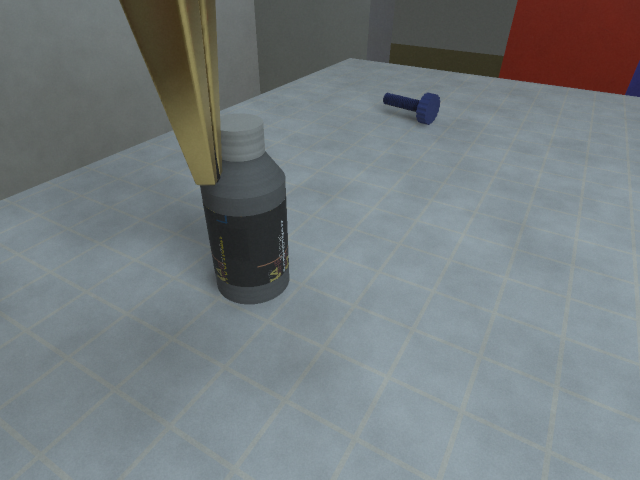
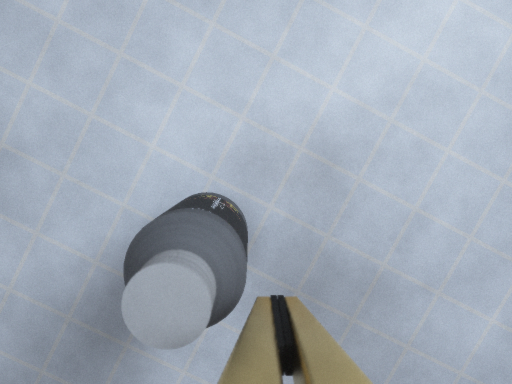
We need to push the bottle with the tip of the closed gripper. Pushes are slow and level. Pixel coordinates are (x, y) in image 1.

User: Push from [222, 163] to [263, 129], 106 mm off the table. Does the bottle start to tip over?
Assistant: Yes.
